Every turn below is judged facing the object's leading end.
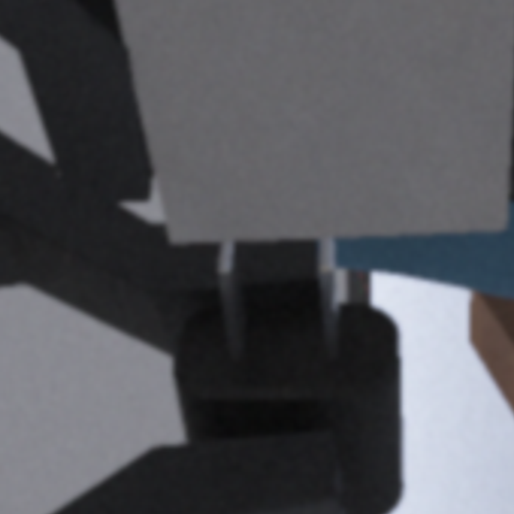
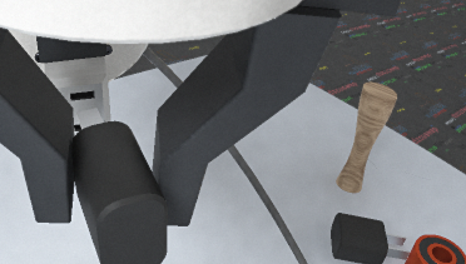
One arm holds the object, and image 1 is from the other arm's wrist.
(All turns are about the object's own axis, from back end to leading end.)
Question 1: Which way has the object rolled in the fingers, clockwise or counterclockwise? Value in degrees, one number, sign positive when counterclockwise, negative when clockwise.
-5
